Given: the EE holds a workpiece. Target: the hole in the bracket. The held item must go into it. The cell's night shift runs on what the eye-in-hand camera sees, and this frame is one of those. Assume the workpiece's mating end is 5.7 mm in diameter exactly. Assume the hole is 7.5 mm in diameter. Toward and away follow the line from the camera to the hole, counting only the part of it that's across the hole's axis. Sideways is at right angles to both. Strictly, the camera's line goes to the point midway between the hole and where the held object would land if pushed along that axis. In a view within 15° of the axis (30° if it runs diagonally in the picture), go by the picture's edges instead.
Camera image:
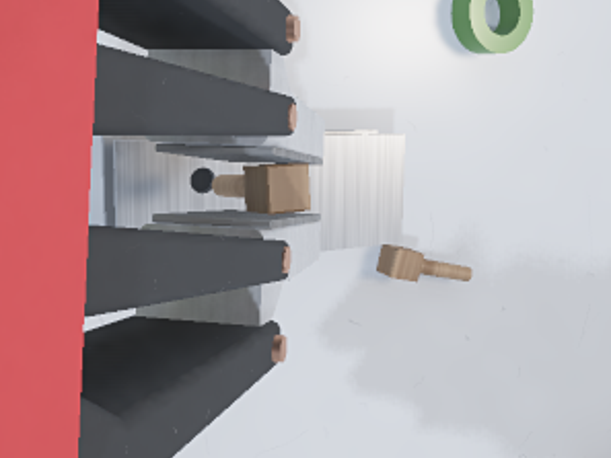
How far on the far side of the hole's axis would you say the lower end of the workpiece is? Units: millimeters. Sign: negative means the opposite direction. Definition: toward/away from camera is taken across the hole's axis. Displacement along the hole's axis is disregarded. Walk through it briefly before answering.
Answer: Tip at (222, 185), hole at (203, 180)
Gap along the axis ≈ 17.6 mm
Pushed straight in, it lands at (201, 177)
Its miss has a component of 3.2 px toward the camera
Scale that way ≈ 3.4 px/mm
Offset = 3.2 / 3.4 = 0.9 mm
So: -0.9
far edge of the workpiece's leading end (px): (231, 189)
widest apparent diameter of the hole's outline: 27 px
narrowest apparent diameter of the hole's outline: 25 px
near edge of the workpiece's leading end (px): (212, 181)
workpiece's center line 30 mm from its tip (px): (272, 187)
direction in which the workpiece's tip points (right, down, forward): [-0.50, -0.01, 0.87]
